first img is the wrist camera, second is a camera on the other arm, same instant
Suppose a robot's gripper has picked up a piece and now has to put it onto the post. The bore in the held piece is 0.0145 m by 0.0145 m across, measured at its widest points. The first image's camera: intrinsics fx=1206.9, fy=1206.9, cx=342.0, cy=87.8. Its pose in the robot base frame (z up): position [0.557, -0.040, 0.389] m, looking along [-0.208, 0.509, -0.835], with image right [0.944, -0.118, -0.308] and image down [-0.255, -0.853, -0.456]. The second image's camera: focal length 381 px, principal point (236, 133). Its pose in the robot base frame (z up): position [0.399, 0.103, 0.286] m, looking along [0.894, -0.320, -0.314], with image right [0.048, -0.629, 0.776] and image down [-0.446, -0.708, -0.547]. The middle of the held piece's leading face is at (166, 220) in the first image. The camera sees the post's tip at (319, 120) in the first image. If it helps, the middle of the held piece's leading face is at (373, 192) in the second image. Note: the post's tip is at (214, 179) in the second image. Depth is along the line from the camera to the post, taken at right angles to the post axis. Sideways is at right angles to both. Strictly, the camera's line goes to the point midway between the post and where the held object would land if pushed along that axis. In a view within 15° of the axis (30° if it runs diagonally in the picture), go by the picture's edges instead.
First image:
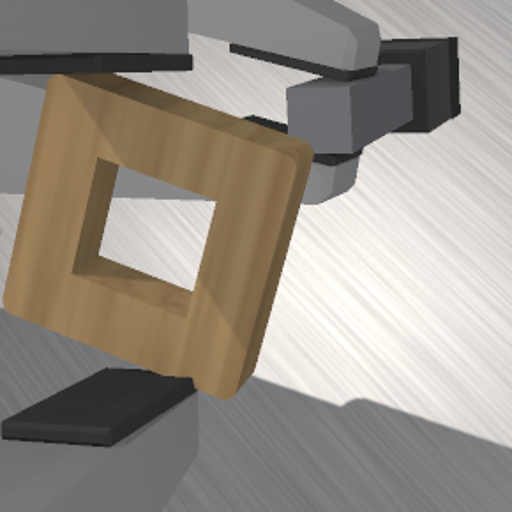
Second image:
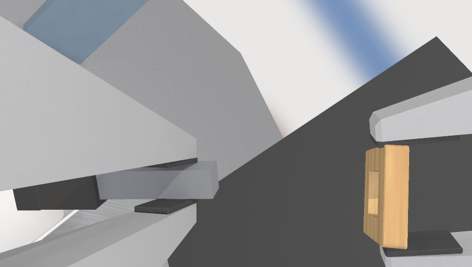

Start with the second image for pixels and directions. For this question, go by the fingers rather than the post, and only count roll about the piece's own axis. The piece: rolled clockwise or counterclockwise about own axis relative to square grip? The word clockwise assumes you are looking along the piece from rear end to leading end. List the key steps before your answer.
Across its leading end, its midline runs from (371, 239) to (374, 147)
Square in the fingers, that would run from (368, 234) to (377, 149)
So it's rolled about 20° clockwise
=> clockwise
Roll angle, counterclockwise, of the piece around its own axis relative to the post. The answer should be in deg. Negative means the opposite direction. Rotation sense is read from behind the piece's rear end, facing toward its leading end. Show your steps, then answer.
Across its leading end, its midline runs from (371, 239) to (374, 147)
Matched to the post, that would run from (368, 234) to (377, 149)
So it's rolled about 20° clockwise
=> -20
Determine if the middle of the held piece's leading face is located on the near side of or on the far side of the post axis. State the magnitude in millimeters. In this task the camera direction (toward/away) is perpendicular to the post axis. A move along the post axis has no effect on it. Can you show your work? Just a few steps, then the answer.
The second image: leading end at (373, 192), post at (214, 179)
The first image: leading end at (166, 220), post at (319, 120)
Let g be the gap along the axis, d the offset away from the second image's camera, and s the offset downward in the second image
s ≈ 5.2 mm
In the second image it looks 51.9 mm out along the axis: 0.97 g + 0.23 d = 51.9
In the first image it looks 20.8 mm out along the axis: 0.32 g - 0.69 d + 0.64 s = 20.8
Solving: g = 53.6 mm, d = -0.5 mm
=> near side, 0.5 mm
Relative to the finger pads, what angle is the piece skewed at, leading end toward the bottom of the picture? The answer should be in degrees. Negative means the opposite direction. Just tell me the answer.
-10
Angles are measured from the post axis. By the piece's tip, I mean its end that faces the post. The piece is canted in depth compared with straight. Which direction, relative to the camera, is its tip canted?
Toward the camera
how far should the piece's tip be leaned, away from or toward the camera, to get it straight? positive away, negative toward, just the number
+2°
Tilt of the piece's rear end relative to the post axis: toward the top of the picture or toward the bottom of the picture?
down
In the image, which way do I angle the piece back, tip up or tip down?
Tip down
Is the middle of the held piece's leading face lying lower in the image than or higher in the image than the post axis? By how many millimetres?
lower, 5.2 mm
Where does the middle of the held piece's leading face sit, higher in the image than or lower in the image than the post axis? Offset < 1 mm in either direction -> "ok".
lower
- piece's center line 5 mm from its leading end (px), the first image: (148, 233)
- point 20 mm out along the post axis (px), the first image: (276, 138)
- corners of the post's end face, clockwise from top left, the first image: (285, 88), (349, 86), (352, 153), (289, 153)
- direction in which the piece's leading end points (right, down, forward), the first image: [0.27, -0.19, 0.94]
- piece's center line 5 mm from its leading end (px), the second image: (389, 194)
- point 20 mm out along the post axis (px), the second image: (271, 178)
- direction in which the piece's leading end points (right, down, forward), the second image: [-0.99, -0.05, 0.15]
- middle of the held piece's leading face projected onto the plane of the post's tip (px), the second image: (214, 194)
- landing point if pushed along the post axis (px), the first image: (307, 150)
